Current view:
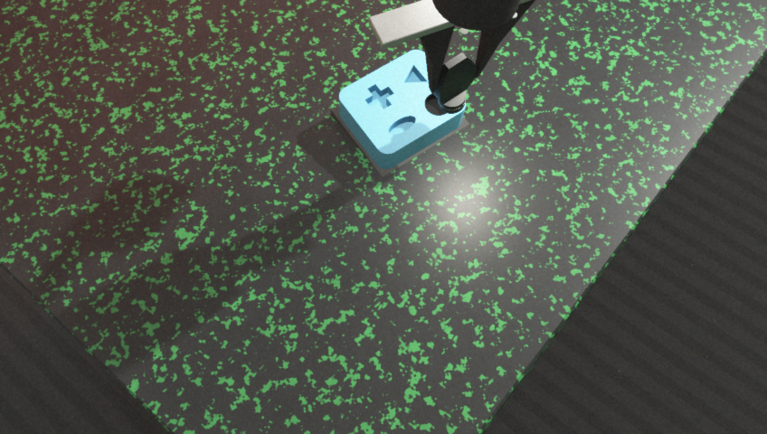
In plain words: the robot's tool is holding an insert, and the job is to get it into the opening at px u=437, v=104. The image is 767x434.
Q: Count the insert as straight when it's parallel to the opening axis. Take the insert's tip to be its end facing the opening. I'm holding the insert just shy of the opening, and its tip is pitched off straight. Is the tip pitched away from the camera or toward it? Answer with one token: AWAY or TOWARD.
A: AWAY
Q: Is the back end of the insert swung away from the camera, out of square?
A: No
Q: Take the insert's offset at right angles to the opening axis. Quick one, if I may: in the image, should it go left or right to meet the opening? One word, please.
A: left
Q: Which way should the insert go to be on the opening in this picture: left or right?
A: left
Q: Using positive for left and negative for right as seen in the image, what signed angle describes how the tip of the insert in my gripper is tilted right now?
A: -4°
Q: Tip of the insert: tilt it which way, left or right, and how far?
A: 4° to the left
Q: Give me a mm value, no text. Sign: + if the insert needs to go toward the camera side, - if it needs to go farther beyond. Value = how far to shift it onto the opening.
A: -11
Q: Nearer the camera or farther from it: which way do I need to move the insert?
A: Farther from it.
